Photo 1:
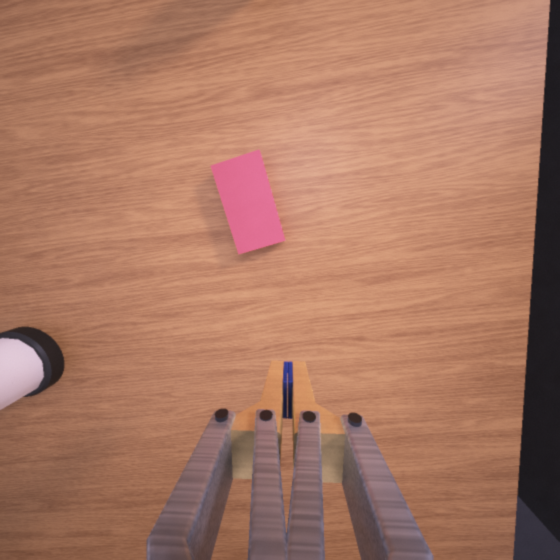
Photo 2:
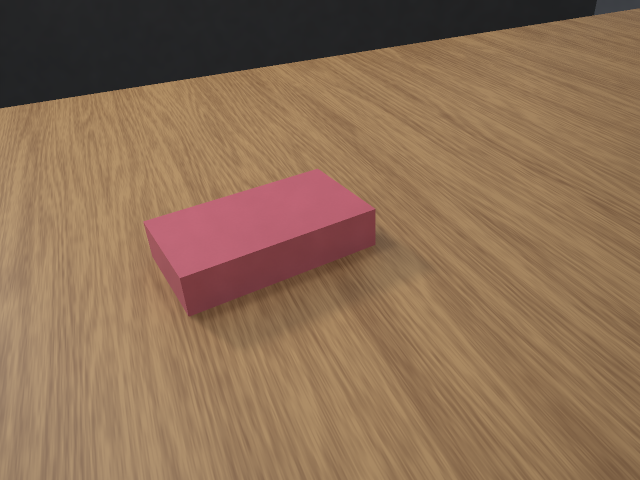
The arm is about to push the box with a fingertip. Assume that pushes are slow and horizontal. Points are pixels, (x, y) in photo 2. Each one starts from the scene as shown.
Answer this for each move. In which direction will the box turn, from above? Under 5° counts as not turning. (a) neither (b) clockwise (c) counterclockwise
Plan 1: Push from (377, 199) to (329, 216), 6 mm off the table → a
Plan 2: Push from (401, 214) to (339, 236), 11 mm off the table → b
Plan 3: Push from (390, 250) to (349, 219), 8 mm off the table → c
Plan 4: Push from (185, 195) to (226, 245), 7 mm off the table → c
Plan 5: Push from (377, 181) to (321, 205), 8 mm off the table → a
